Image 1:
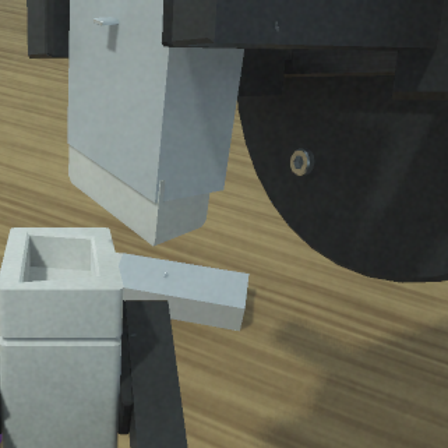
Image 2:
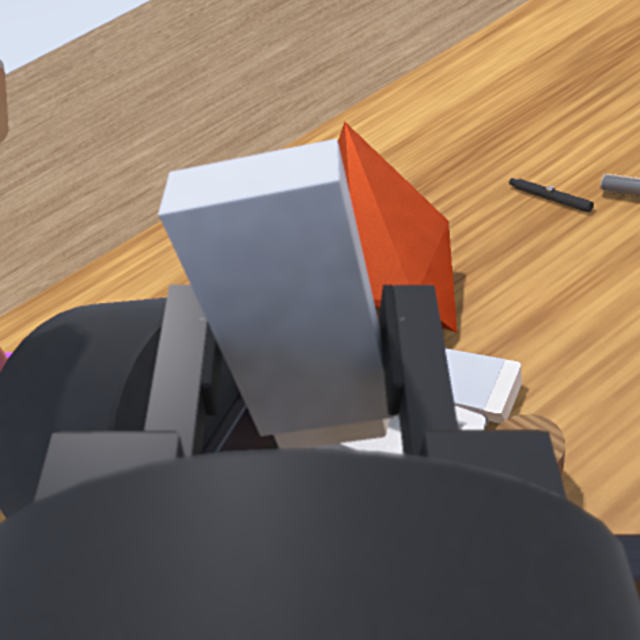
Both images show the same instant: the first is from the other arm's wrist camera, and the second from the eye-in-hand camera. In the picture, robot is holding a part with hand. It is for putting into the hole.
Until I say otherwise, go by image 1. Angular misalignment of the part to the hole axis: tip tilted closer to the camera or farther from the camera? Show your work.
If it were straight, the part would be seen about 77° from end-on
It's seen about 67° from end-on
Its back end leans 77 - 67 = 10° closer to the camera, so its tip points farther from the camera
Answer: farther

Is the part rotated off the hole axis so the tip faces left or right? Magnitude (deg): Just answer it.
left, 1°

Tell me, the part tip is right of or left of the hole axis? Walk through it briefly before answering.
Tip at (136, 206), hole at (60, 254)
Gap along the axis ≈ 10.2 mm
Pushed straight in, it lands at (133, 271)
Its miss has a component of 74.1 px right
Scale that way ≈ 6.16 px/mm
Offset = 74.1 / 6.16 = 12.0 mm
Answer: right

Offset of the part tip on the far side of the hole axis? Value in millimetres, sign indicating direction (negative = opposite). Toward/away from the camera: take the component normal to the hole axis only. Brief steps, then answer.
Image 1: tip at (136, 206), hole at (60, 254)
Image 2: tip at (333, 424), hole at (394, 423)
Let g be the gap along the axis, d the offset away from image 1's camera, and s the offset to the right in image 1
s ≈ 12.0 mm
In image 1 it looks 7.2 mm out along the axis: 0.96 g + 0.29 d - 0.01 s = 7.2
In image 2 it looks -12.2 mm across the axis (right is positive): 0.93 d - 0.36 s = -12.2
Solving: g = 10.2 mm, d = -8.5 mm
Answer: -8.5

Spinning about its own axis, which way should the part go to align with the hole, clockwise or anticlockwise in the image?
It should go clockwise.

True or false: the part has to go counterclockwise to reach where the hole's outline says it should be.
False.
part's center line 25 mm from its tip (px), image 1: (150, 30)
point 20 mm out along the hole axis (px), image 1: (60, 132)
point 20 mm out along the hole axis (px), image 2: (397, 366)
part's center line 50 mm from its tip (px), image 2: (267, 228)
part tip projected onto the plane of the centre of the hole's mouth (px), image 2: (334, 451)
